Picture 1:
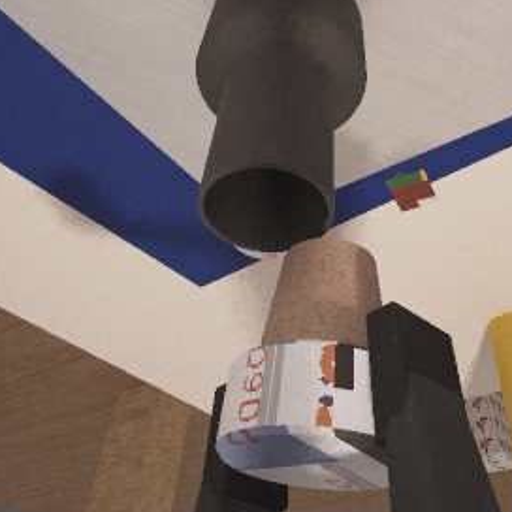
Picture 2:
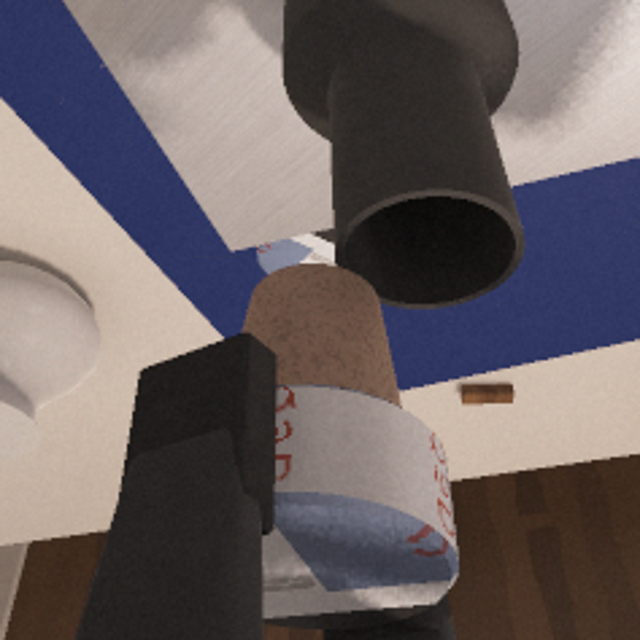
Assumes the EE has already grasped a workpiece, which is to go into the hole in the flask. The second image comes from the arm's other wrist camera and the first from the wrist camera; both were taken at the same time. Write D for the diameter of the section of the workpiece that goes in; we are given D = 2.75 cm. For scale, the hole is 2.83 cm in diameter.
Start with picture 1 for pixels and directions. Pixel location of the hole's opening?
x=265, y=211
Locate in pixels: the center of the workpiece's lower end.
x=329, y=264
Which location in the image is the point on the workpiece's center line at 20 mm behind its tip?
x=324, y=346
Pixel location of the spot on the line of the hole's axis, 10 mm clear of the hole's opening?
x=261, y=248
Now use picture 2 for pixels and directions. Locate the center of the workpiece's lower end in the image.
x=314, y=306
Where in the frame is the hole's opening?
x=428, y=254
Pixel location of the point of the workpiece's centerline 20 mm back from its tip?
x=311, y=413
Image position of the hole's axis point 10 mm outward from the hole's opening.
x=437, y=305
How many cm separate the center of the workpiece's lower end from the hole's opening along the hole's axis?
0.29 cm
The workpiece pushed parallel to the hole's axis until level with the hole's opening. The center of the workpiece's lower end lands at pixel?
x=314, y=292
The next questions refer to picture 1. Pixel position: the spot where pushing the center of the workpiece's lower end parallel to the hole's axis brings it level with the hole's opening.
x=329, y=254
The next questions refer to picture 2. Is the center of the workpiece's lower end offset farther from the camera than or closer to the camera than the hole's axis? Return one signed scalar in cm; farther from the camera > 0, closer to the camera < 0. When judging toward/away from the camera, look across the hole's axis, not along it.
0.88
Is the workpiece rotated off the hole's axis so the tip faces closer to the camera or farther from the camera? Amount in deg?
4 deg farther
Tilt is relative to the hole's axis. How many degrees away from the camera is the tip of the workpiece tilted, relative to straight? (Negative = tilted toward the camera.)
4°
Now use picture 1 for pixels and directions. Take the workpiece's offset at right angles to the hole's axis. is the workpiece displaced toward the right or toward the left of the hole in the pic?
toward the right
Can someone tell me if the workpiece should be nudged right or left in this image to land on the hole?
It should be nudged left.
